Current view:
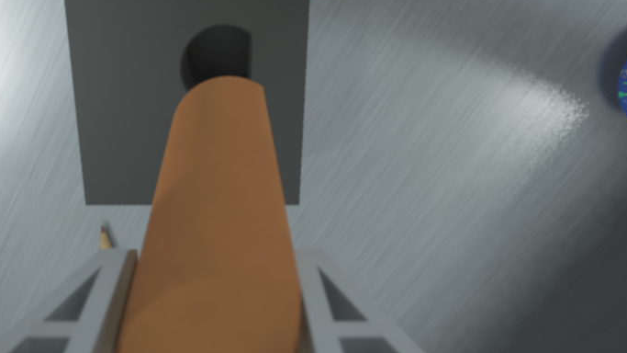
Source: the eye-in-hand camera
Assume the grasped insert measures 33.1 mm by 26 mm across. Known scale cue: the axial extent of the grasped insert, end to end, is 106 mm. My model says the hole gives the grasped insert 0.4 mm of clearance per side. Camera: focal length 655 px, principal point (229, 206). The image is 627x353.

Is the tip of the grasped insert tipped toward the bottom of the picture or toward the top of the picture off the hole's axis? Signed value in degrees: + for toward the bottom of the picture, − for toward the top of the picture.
0.4
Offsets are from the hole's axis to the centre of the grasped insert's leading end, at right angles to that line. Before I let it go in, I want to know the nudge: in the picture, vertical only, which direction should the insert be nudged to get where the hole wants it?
Down
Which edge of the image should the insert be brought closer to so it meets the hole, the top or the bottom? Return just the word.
bottom
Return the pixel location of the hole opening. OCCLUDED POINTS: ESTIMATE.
(224, 69)
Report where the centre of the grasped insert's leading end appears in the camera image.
(228, 132)
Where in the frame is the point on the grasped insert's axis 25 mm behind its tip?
(229, 164)
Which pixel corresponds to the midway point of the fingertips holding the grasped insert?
(210, 270)
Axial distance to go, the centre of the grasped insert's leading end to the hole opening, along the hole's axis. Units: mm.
Can't tell exactly from nearly end-on: about 70 to 97 mm. A look from the side would settle it.
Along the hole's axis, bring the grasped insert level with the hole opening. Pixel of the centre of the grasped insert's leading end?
(229, 67)
